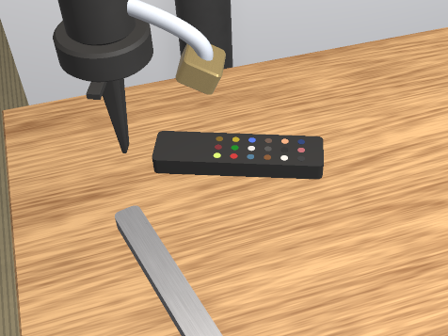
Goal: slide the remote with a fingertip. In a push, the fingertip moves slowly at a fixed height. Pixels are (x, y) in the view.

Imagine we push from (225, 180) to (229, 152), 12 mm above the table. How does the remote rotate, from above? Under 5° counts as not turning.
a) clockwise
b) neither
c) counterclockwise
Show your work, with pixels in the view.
In the view, it goes mostly up.
The center of mass is at (239, 154).
The push's line passes left of the center of mass.
Pushing up, left of the center of mass, turns it clockwise.
Answer: a
